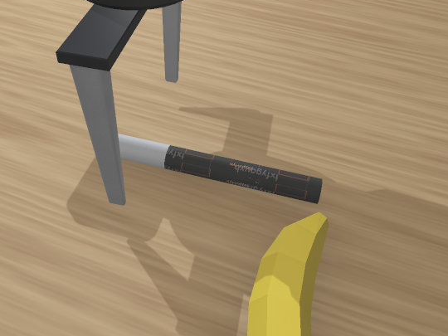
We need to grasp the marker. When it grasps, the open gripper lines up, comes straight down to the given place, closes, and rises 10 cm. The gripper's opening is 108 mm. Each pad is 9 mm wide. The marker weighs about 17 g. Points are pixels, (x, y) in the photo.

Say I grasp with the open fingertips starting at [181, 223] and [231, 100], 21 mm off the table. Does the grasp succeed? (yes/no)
no
